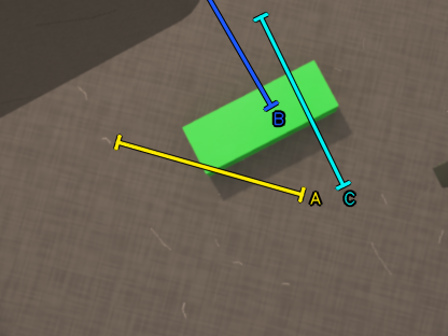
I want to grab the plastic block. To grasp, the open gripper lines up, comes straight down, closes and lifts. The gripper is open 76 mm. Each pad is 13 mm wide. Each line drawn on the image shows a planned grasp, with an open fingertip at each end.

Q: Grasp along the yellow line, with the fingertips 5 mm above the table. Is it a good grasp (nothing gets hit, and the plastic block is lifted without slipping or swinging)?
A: No
